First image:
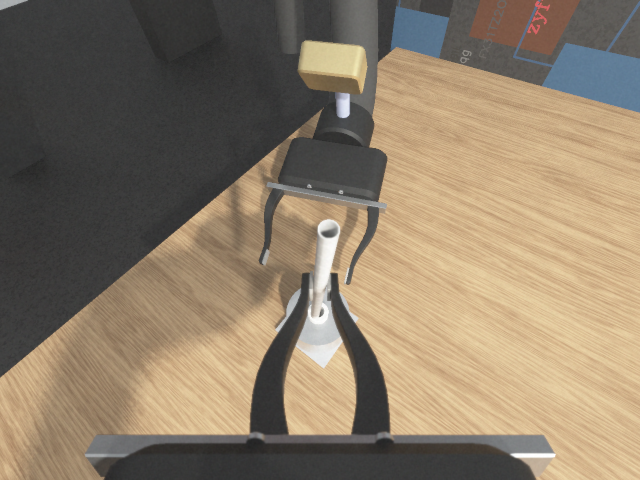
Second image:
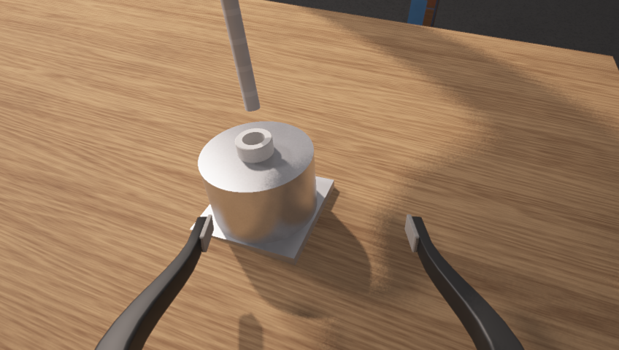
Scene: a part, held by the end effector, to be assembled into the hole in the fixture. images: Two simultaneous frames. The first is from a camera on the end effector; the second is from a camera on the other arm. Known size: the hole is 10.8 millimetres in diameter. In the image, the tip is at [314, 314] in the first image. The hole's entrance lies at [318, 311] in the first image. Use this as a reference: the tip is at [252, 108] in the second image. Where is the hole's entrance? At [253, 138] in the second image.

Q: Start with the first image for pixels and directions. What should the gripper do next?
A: Swing the part's back end 8° away from the camera, pivoting on its tip. Shift the part 2.5 mm right and 6.6 mm away from the camera. Then guide it straight in.
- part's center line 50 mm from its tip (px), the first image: [317, 301]
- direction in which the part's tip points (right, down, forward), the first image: [-0.04, 0.39, 0.92]
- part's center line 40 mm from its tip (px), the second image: [233, 17]
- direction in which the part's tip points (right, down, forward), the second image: [0.12, 0.83, 0.54]
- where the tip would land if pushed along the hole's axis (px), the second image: [256, 129]
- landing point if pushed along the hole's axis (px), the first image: [314, 318]
